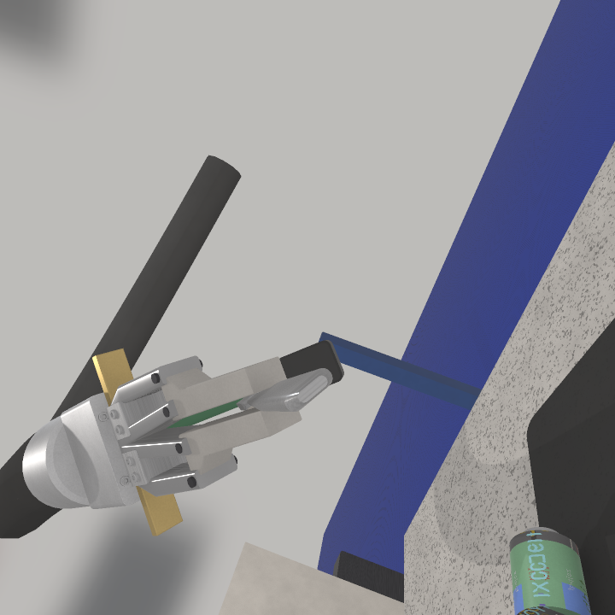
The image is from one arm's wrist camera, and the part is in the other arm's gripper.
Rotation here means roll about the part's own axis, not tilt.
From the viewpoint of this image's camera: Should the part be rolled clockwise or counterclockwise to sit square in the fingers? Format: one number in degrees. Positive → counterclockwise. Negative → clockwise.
-17.0
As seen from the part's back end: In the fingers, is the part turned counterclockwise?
no
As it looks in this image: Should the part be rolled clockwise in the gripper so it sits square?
yes
